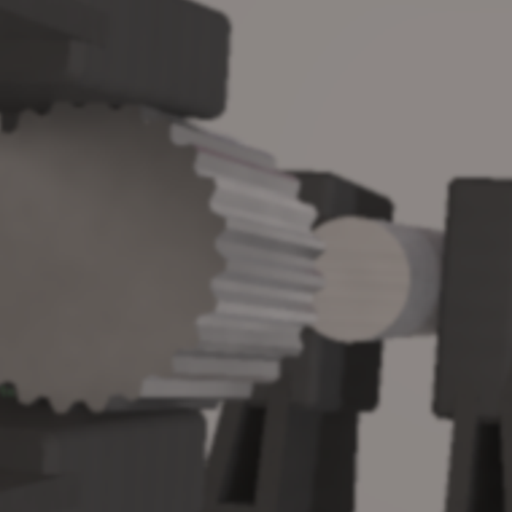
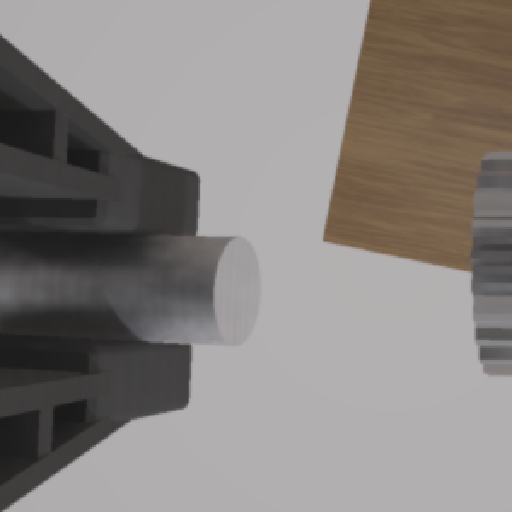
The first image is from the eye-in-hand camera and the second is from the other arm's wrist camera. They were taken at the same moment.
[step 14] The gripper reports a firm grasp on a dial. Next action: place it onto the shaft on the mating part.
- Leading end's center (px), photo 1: (194, 271)
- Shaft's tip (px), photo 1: (350, 279)
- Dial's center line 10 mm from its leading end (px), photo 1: (109, 257)
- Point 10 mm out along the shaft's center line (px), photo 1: (297, 277)
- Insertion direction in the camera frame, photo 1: [0.23, 0.06, 0.97]
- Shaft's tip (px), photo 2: (238, 291)
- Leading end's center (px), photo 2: (489, 263)
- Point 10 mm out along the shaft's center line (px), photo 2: (363, 296)
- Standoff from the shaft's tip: 19.2 mm
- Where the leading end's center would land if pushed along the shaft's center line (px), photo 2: (240, 256)
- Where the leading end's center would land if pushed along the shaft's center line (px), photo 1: (311, 276)

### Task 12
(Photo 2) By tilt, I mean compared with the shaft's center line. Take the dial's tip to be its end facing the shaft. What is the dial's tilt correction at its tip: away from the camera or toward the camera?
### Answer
The tip needs 3° away from the camera.

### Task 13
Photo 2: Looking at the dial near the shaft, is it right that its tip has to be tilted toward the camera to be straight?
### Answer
No

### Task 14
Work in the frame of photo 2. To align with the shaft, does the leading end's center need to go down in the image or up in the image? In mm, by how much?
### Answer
Down, 2.7 mm

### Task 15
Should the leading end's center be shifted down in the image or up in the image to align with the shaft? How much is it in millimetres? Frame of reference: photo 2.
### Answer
Down, 2.7 mm

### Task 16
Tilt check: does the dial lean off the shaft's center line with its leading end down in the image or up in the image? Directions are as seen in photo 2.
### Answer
Down
